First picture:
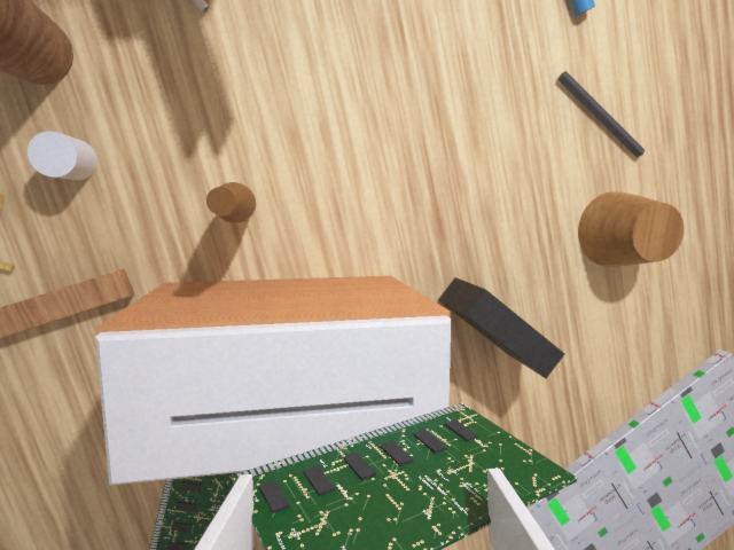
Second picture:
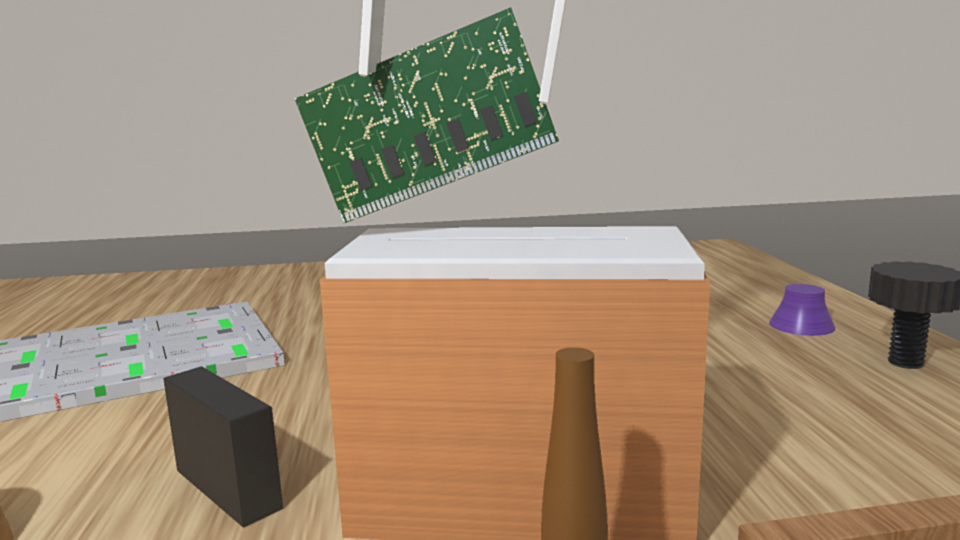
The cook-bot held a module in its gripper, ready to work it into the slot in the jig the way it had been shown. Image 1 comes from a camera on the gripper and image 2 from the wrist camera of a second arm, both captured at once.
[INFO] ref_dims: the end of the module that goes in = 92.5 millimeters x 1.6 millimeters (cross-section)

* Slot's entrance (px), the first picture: (297, 411)
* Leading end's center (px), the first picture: (362, 435)
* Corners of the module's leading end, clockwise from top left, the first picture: (239, 472), (457, 403), (457, 407), (239, 476)
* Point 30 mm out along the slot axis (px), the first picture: (300, 449)
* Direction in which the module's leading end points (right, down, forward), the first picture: [-0.50, -0.22, 0.84]
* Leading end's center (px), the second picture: (448, 183)
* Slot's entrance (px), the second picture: (505, 238)
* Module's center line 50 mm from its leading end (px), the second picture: (403, 62)
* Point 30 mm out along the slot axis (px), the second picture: (503, 163)
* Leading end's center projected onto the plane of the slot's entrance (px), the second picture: (450, 238)
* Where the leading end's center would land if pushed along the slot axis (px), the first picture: (352, 409)
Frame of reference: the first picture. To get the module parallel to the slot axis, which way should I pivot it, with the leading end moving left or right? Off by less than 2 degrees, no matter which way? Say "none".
Right
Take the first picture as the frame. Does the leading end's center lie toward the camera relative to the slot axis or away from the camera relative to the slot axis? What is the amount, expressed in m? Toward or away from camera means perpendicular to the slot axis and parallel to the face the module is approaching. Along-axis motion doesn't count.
Away, 0.0054 m
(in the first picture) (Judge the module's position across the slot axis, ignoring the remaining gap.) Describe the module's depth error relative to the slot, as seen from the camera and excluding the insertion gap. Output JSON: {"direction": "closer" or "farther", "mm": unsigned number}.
{"direction": "farther", "mm": 5.4}
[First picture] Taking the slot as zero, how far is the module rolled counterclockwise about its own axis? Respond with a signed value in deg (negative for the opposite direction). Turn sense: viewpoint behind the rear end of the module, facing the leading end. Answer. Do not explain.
1.1
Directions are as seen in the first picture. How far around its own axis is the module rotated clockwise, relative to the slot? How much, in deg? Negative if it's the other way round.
-1.1
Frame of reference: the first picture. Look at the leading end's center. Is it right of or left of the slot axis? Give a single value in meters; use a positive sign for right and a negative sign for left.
0.0215
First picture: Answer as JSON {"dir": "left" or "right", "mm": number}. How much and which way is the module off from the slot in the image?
{"dir": "right", "mm": 21.5}
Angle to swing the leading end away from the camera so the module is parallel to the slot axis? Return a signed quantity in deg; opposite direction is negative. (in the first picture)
9.4
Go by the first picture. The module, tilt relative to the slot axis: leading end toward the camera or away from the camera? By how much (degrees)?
Toward, 9.4 degrees
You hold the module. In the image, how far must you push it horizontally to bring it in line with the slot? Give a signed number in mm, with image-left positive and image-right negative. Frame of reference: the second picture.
-21.8 mm
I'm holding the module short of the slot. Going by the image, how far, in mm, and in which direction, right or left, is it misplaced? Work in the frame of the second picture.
21.8 mm, left
